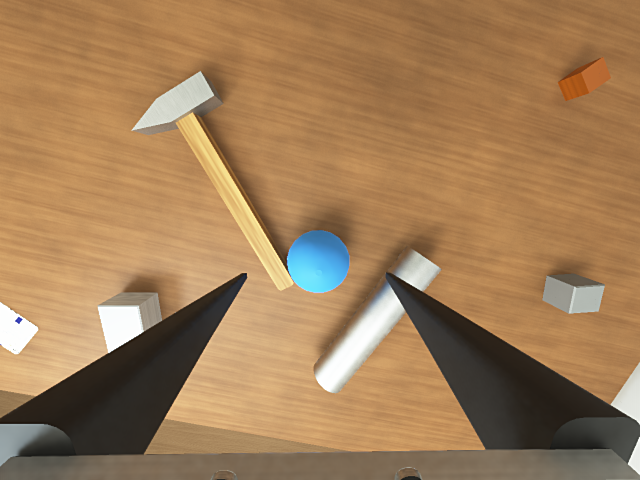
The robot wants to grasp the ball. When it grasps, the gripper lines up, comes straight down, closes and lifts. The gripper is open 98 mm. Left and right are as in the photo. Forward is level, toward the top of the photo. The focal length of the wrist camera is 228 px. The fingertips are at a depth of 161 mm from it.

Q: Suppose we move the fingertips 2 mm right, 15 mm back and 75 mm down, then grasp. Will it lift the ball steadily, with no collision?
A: Yes.

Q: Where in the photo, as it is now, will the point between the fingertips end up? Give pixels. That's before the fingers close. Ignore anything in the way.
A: [319, 260]

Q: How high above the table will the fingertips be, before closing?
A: 26 mm
